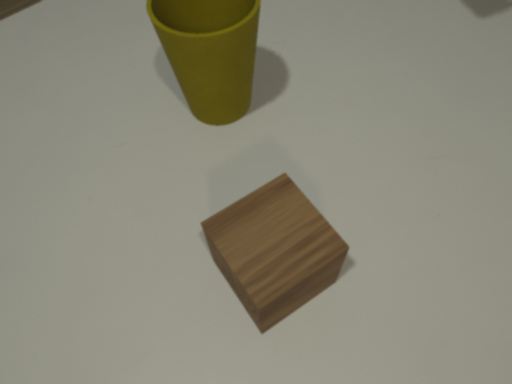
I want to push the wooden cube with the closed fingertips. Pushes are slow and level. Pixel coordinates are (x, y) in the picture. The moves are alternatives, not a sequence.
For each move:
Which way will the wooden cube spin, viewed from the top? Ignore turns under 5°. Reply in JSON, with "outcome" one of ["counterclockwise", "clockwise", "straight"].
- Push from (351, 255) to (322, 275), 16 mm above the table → {"outcome": "clockwise"}
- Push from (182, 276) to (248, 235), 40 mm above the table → {"outcome": "clockwise"}
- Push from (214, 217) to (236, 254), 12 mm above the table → {"outcome": "counterclockwise"}
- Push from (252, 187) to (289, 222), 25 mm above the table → {"outcome": "clockwise"}
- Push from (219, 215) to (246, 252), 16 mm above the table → {"outcome": "counterclockwise"}
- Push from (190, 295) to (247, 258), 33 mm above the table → {"outcome": "clockwise"}
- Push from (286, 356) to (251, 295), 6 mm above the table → {"outcome": "clockwise"}
